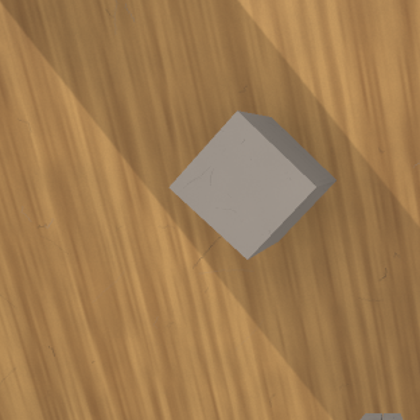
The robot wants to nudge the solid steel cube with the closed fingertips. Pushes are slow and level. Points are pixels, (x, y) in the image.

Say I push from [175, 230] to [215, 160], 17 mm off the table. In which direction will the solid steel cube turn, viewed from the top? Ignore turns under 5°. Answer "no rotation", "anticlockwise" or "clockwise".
clockwise

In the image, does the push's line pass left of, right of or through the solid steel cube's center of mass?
Left of it

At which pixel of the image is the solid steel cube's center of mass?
[260, 183]
